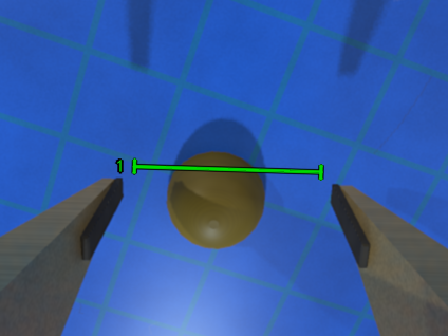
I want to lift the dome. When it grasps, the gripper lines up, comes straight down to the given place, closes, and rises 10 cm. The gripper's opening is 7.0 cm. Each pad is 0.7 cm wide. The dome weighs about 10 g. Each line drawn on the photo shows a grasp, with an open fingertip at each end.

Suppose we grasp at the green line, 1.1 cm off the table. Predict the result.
A finger catches its edge, and pushes it aside.
